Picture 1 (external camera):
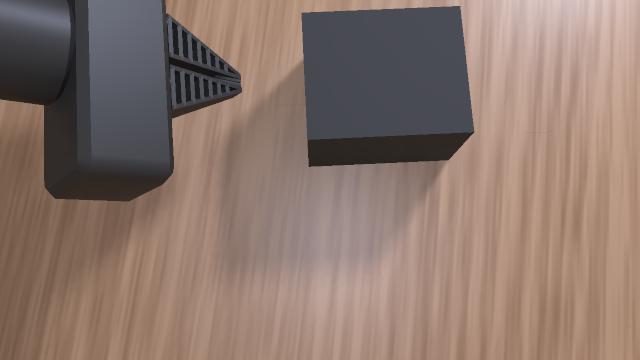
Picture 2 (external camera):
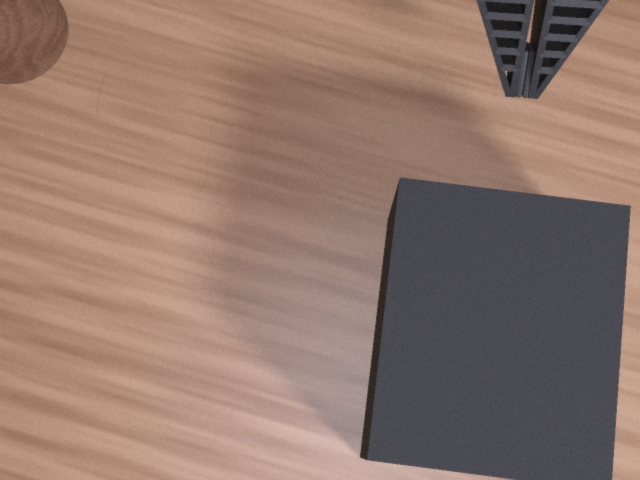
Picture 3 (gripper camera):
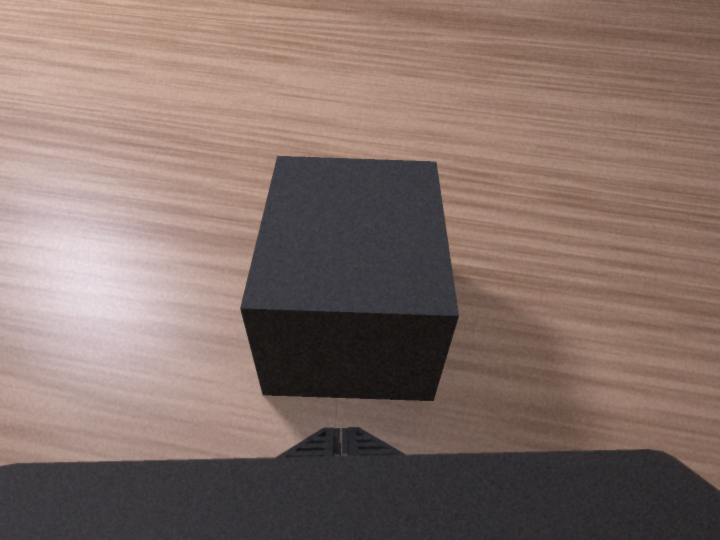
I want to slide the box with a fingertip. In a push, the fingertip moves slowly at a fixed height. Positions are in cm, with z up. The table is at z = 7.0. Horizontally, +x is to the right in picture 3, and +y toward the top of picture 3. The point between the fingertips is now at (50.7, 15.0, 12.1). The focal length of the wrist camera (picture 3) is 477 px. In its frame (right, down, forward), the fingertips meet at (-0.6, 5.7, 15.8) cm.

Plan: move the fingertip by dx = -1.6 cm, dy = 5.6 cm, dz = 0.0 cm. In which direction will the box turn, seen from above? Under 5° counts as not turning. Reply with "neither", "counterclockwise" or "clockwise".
clockwise

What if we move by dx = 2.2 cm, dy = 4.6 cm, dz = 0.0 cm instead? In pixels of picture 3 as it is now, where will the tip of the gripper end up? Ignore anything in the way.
(398, 330)

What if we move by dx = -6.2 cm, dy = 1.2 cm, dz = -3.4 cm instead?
(187, 447)
